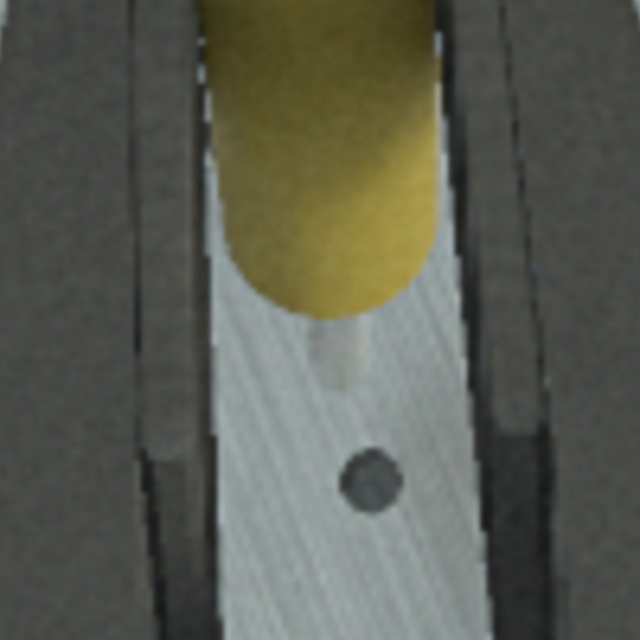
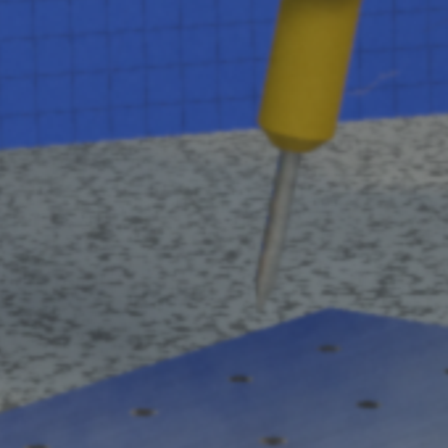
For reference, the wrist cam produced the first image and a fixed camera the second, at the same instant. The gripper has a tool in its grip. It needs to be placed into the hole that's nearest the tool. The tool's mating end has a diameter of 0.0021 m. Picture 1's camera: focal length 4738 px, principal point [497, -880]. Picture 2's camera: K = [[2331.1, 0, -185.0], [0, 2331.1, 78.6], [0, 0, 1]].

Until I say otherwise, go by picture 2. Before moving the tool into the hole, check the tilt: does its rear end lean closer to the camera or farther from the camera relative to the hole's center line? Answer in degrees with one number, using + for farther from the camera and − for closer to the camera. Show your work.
If it were straight, the tool would be seen about 76° from end-on
It's seen about 74° from end-on
Its rear end leans 76 - 74 = 2° closer to the camera, so its tip points farther from the camera
So: -2
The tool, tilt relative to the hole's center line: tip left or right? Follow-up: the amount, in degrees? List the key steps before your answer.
Tip at [259, 312]
20 mm back along its center line: [298, 114]
If it were straight, that would be at [254, 109]
The difference has a component of 43.3 px right
At about 10.63 px/mm, that's 43.3 / 10.63 = 4.1 mm
Its rear end leans asin(4.1 / 20) = 12° that way, so its tip points left
So: Left, 12°
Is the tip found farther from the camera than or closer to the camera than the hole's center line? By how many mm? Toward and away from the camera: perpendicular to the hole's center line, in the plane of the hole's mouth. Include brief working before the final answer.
Picture 2: tip at [259, 312], hole at [240, 379]
Picture 1: tip at [341, 390], hole at [371, 481]
Let g be the gap along the axis, d the offset away from picture 2's camera, and s the offset to the right in picture 2
s ≈ 2.0 mm
In picture 2 it looks 6.5 mm out along the axis: 0.97 g + 0.26 d = 6.5
In picture 1 it looks 3.0 mm out along the axis: 0.22 g + 0.95 d + 0.23 s = 3.0
Solving: g = 6.4 mm, d = 1.2 mm
So: Farther, 1.2 mm
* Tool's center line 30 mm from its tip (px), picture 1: [321, 86]
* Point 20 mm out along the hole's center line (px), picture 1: [280, 393]
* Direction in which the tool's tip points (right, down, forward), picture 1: [-0.01, 0.55, 0.83]
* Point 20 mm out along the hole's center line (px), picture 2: [235, 176]
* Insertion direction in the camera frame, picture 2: [0.05, 0.99, 0.13]
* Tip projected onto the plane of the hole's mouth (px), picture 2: [260, 375]
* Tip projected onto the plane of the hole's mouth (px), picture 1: [368, 418]
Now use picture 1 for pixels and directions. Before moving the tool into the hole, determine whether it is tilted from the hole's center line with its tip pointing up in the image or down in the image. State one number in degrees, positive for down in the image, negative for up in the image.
9
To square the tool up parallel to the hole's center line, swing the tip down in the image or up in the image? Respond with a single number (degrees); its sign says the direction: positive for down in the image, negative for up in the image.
-9
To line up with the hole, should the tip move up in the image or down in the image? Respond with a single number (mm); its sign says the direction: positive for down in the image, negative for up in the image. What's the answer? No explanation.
2.4
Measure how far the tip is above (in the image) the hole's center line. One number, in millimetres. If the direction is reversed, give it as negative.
2.4
